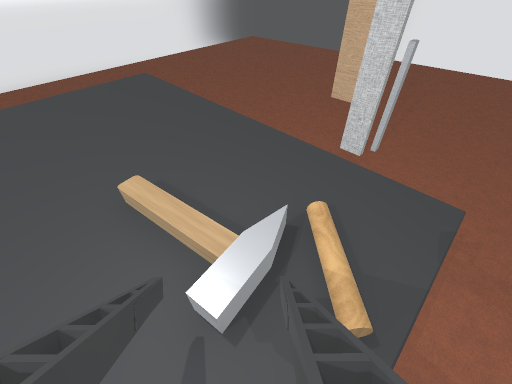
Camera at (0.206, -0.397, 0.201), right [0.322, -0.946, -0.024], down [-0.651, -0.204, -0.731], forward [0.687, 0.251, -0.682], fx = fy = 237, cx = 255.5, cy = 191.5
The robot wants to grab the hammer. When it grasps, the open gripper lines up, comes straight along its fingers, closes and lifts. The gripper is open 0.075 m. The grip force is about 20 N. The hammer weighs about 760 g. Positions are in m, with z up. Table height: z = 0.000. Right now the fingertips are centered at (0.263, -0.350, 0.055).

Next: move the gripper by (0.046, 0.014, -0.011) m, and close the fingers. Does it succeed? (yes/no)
no

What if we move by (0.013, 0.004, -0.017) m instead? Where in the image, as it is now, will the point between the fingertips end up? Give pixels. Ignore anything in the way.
(227, 279)

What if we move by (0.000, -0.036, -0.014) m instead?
(276, 314)
